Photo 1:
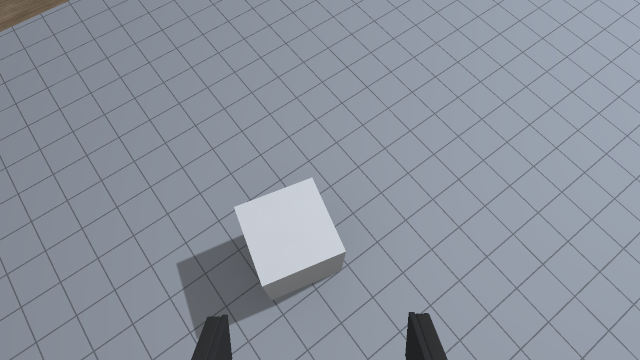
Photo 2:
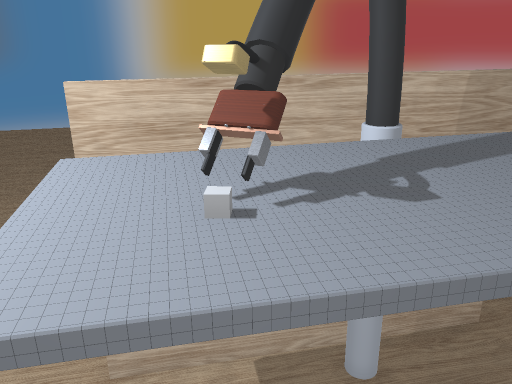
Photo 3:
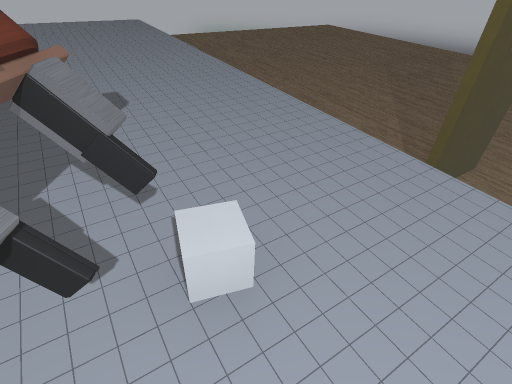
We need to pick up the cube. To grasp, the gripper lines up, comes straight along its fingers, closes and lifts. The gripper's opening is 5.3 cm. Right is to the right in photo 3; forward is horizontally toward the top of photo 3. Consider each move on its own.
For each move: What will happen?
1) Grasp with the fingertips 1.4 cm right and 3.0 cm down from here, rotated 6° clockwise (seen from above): A finger catches its edge, and pushes it aside.
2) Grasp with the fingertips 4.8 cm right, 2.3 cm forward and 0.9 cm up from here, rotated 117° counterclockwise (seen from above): The fingers miss it, and close on air.
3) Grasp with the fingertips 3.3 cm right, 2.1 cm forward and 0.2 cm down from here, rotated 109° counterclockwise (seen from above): It slips out as the fingers close.
